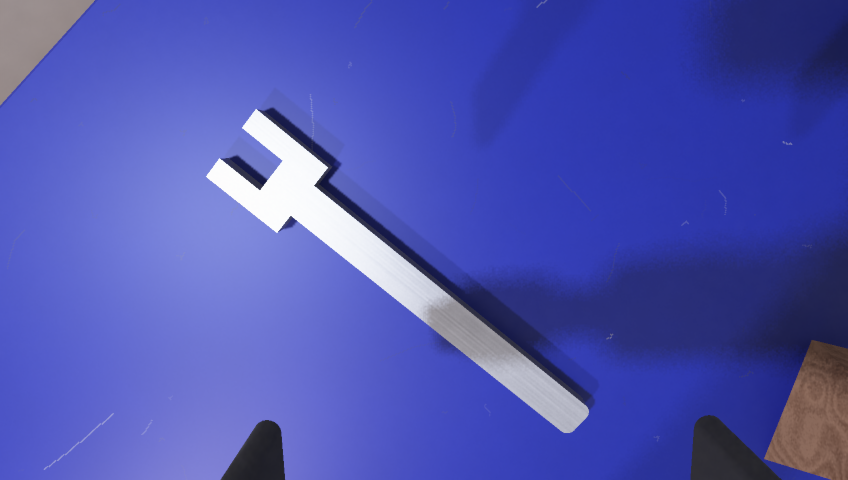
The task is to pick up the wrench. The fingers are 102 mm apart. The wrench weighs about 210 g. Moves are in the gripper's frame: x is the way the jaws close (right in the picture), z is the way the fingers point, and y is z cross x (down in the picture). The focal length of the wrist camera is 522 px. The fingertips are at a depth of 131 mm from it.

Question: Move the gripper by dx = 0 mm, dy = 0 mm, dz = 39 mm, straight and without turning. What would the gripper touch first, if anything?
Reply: Nothing

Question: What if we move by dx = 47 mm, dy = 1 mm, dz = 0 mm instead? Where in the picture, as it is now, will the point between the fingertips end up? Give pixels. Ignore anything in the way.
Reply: [674, 460]

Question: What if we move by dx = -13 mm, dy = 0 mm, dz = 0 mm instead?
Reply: [434, 458]
